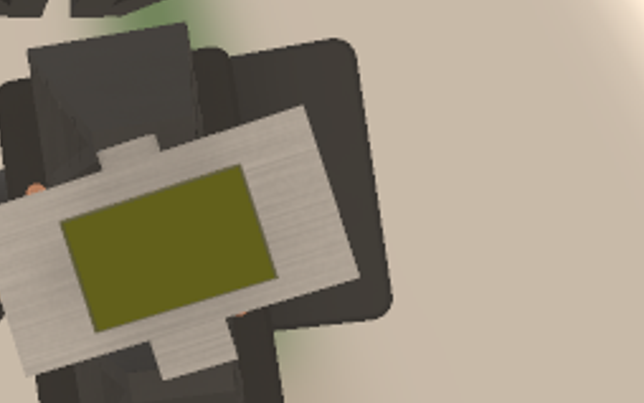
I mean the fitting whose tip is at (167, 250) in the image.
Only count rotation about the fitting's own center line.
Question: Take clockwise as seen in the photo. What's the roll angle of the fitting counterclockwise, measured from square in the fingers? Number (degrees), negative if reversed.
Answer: +9

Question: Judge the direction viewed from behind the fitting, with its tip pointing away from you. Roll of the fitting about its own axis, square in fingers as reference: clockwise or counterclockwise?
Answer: Clockwise

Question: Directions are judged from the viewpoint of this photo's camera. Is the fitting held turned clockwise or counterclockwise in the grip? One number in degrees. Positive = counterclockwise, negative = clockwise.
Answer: +9
